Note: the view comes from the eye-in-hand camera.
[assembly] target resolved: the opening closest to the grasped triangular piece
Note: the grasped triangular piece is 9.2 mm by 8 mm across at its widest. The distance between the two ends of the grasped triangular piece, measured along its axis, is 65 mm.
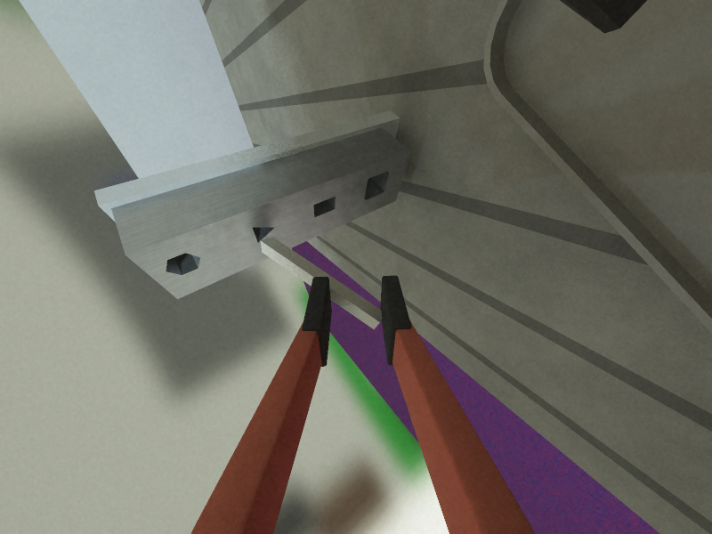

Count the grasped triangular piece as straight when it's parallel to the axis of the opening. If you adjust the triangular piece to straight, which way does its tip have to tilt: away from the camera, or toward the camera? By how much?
Away from the camera, 10 degrees
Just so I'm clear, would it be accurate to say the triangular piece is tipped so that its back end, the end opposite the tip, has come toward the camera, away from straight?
No
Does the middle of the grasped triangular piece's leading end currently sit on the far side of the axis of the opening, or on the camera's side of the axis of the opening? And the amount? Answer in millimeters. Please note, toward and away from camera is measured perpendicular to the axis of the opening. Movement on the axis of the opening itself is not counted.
Far side, 3.5 mm
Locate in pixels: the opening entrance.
x=261, y=232
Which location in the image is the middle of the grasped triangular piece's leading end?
x=265, y=243
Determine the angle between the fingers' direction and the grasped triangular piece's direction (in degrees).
65 degrees
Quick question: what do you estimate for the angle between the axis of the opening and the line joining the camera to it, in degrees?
49 degrees
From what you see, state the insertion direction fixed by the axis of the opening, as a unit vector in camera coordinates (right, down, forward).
[-0.57, -0.72, 0.39]
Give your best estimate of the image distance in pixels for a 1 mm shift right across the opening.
2.2
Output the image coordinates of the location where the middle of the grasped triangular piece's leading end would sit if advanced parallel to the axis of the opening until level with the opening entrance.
x=262, y=238
